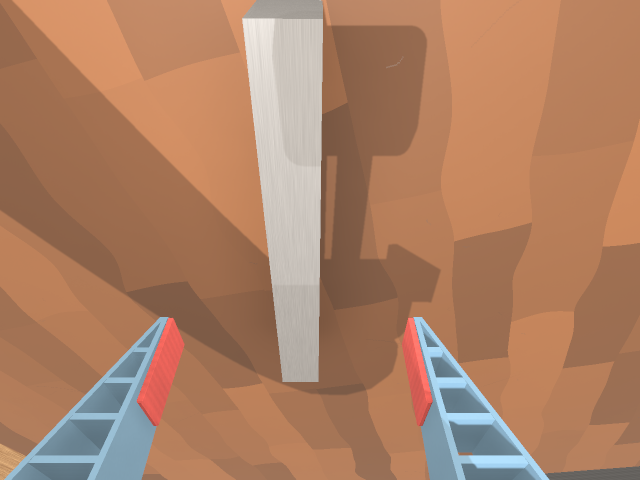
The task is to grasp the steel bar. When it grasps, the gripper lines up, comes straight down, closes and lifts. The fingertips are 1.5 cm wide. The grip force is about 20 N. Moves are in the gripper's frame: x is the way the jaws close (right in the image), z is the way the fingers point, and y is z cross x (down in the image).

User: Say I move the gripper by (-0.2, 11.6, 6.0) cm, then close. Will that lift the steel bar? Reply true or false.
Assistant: false

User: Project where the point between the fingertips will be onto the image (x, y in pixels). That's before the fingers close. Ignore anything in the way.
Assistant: (302, 359)

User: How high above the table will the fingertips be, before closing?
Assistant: 1.0 cm
